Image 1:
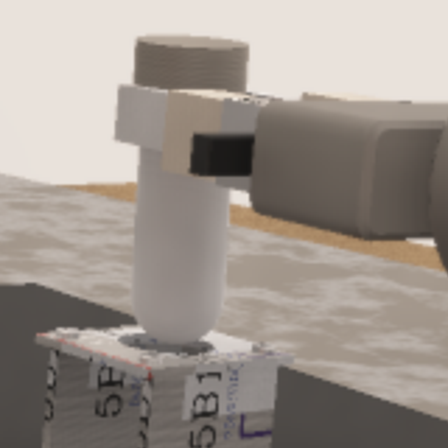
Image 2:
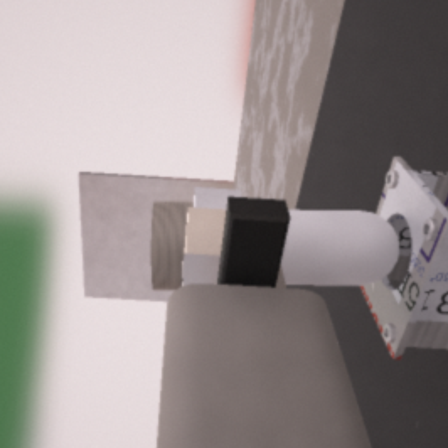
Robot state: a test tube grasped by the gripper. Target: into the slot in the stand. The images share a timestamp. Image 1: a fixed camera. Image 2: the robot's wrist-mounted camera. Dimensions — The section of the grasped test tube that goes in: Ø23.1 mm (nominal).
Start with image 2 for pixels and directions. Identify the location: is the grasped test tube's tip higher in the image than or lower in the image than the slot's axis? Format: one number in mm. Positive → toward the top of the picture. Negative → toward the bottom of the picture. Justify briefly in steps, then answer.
Tip at [395, 248], slot at [393, 251]
Gap along the axis ≈ 0.3 mm
Pushed straight in, it lands at [396, 248]
Its miss has a component of 3.1 px toward the top of the picture
Scale that way ≈ 3.22 px/mm
Offset = 3.1 / 3.22 = 1.0 mm
=> +1.0

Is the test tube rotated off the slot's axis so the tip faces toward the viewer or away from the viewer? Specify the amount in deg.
1° toward

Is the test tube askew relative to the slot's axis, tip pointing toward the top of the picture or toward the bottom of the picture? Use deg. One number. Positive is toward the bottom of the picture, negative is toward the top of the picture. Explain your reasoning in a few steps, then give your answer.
Tip at [395, 248]
50 mm back along its center line: [233, 246]
If it were straight, that would be at [234, 239]
The difference has a component of 7.7 px toward the bottom of the picture
At about 3.24 px/mm, that's 7.7 / 3.24 = 2.4 mm
Its back end leans asin(2.4 / 50) = 3° that way, so its tip points toward the top of the picture
=> -3

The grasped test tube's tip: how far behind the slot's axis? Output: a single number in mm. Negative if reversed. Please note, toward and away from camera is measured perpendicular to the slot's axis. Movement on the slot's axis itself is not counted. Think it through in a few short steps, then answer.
Image 2: tip at [395, 248], slot at [393, 251]
Image 1: tip at [174, 342], slot at [166, 343]
Let g be the gap along the axis, d the offset away from image 2's camera, and s the offset downward in image 2
s ≈ -1.0 mm
In image 2 it looks -0.5 mm out along the axis: 0.92 g + 0.4 d = -0.5
In image 1 it looks 2.0 mm across the axis (right is positive): -0.97 d - 0.26 s = 2.0
Solving: g = 0.2 mm, d = -1.8 mm
=> -1.8
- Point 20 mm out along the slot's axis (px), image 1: [173, 263]
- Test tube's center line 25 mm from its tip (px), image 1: [180, 242]
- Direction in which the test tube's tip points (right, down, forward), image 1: [-0.06, 0.99, 0.11]
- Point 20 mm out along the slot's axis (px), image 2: [329, 247]
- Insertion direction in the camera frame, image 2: [1.00, 0.06, 0.01]
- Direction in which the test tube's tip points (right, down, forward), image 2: [1.00, 0.01, -0.01]
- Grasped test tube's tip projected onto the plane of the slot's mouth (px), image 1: [174, 343]
